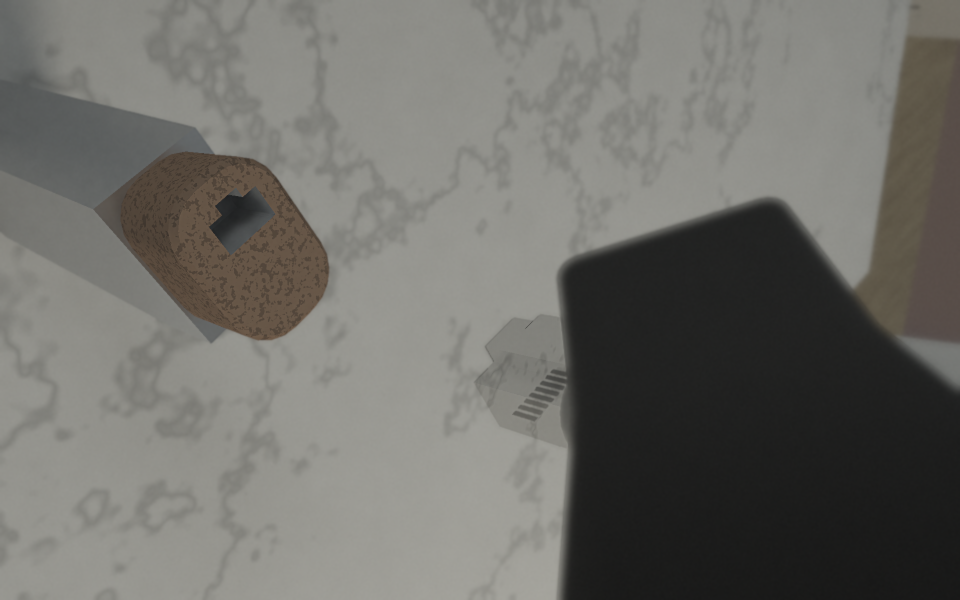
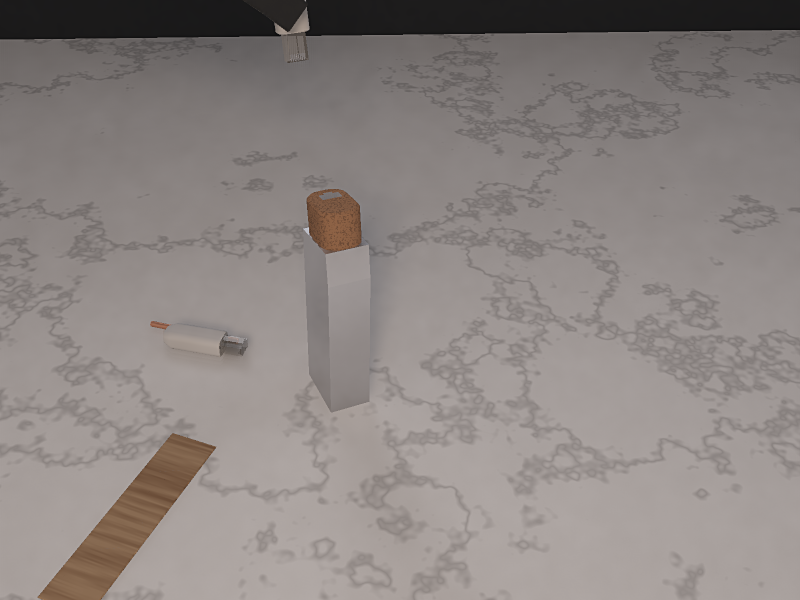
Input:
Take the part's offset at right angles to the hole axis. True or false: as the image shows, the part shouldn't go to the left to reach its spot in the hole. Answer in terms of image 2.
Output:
True
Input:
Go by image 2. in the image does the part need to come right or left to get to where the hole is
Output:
right
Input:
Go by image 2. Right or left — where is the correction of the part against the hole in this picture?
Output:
Right
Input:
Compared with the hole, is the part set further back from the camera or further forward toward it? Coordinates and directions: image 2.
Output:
Further forward
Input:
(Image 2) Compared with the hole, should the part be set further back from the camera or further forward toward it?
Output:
Further back
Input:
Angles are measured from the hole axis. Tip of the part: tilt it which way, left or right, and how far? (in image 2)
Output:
3° to the left
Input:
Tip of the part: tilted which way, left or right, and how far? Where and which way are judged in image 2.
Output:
3° to the right
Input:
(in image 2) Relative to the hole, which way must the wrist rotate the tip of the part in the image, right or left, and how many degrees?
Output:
Left, 3 degrees
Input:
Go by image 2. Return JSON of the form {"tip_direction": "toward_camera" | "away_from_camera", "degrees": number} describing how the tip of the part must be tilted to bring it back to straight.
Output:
{"tip_direction": "away_from_camera", "degrees": 6}
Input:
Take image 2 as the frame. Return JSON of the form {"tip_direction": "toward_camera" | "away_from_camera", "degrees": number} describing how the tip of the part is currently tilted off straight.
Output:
{"tip_direction": "toward_camera", "degrees": 6}
